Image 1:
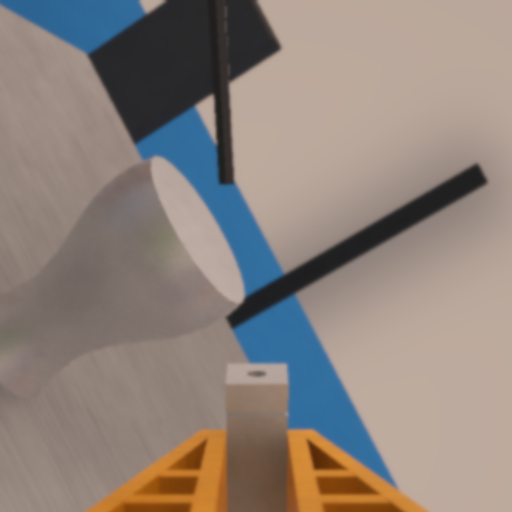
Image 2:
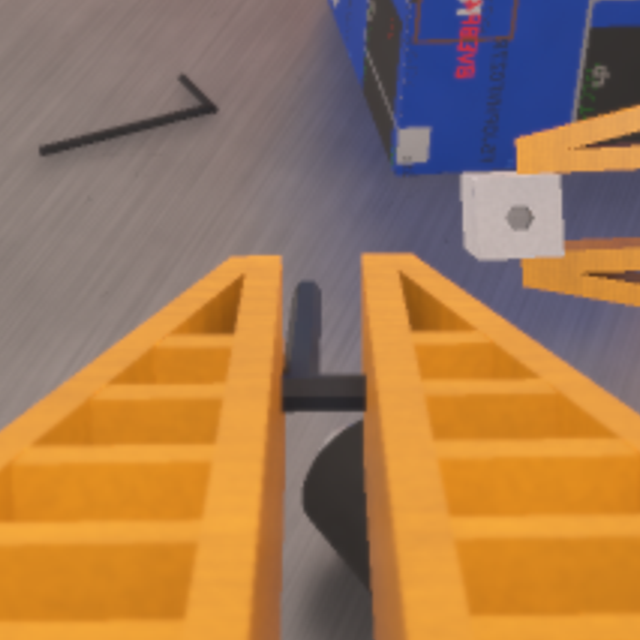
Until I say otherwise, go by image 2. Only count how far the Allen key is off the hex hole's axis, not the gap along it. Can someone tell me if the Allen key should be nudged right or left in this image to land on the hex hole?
It should be nudged right.
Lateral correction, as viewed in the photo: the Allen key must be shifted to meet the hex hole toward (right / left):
Right
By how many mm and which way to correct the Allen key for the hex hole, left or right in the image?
25.0 mm right
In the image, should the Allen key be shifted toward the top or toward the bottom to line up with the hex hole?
Toward the top
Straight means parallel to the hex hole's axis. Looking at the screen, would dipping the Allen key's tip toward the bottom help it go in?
Yes
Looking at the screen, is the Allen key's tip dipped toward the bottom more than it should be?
No
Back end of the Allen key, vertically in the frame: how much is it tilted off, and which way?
3°, down
